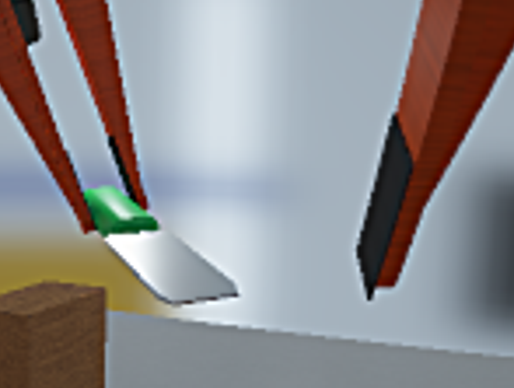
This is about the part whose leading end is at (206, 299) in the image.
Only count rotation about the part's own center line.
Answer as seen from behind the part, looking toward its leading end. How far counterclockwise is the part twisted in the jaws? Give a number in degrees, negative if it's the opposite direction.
15.2

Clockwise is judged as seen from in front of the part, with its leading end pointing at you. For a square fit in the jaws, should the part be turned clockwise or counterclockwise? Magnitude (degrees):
15.2° counterclockwise

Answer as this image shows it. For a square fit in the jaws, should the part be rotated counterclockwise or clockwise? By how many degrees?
15.2° counterclockwise
